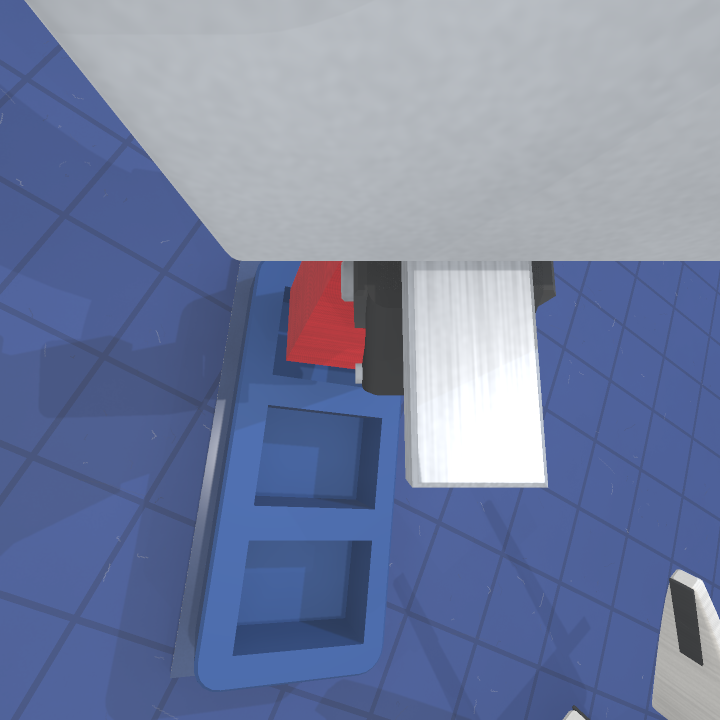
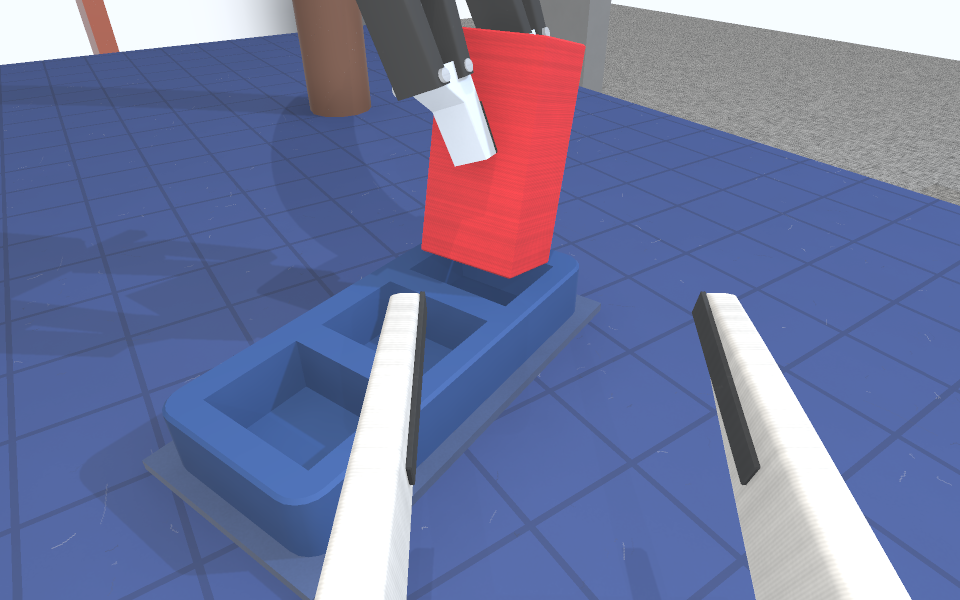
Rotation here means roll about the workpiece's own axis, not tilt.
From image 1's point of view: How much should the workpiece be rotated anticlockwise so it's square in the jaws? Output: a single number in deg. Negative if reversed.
4.6
